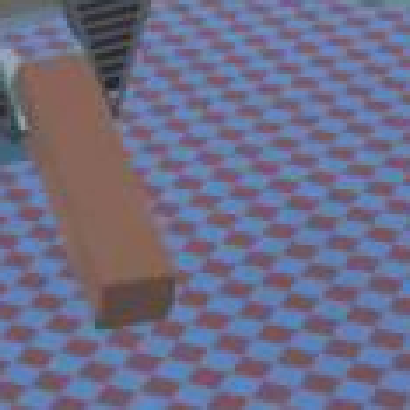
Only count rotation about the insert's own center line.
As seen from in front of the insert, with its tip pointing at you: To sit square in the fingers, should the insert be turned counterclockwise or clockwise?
counterclockwise
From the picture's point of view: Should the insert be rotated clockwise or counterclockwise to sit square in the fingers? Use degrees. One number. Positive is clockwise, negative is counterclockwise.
-7
